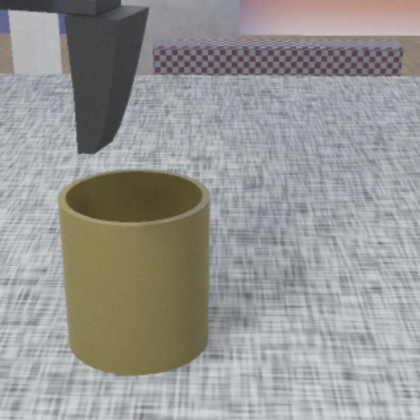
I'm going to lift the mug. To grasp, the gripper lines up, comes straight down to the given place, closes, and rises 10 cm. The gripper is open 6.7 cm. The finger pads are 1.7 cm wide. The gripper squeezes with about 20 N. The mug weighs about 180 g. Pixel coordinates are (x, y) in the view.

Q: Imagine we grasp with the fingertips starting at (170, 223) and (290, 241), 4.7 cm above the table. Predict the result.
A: A finger hits the mug on the way in.
